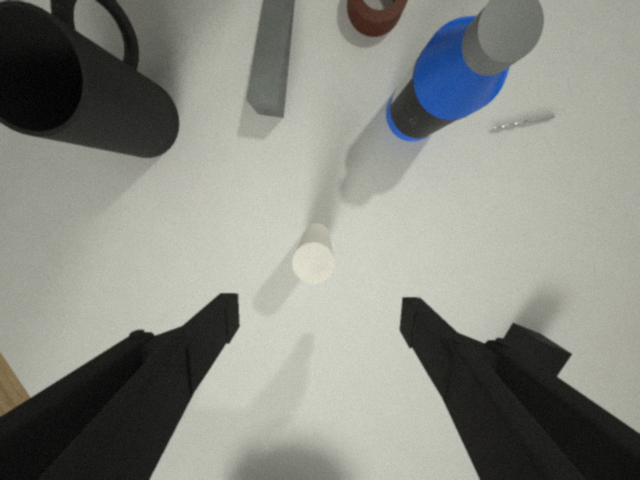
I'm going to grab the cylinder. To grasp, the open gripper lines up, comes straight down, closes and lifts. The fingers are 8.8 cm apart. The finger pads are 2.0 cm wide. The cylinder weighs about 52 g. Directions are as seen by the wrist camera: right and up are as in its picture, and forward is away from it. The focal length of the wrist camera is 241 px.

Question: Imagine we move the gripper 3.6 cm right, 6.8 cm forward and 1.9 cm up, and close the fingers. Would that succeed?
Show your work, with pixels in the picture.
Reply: Open fingertips: (310, 263) and (416, 265)
Their height above the table: 5.5 cm
Way in: a finger hits the cylinder at (305, 281).
Answer: No
